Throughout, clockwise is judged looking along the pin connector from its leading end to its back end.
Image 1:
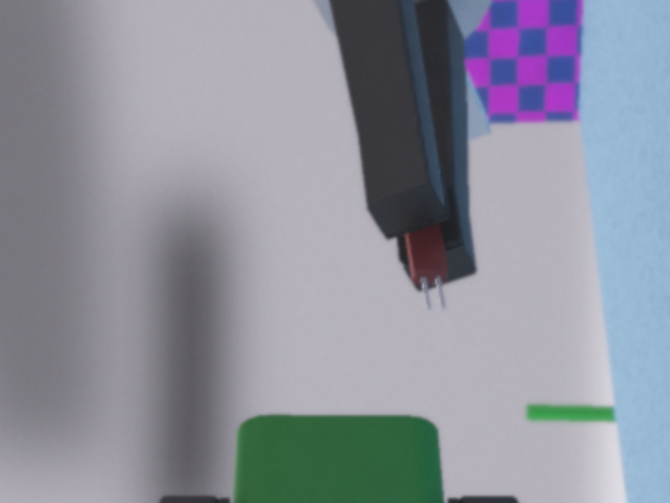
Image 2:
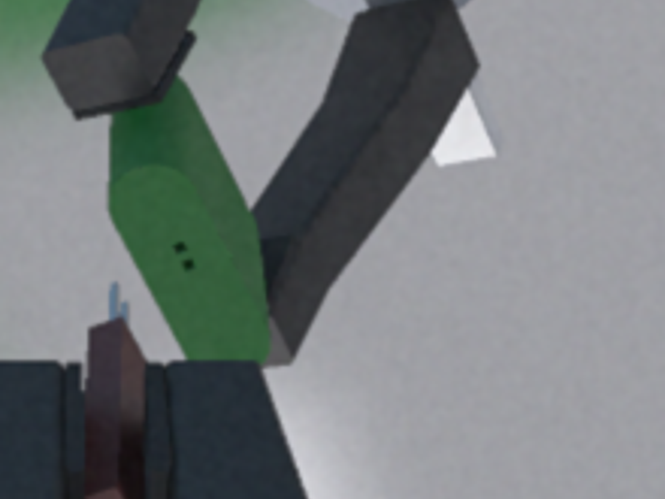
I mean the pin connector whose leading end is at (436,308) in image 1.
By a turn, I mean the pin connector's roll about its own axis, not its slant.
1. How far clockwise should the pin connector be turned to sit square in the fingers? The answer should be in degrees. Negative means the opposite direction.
-25
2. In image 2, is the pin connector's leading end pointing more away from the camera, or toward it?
away
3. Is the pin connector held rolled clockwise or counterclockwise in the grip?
clockwise
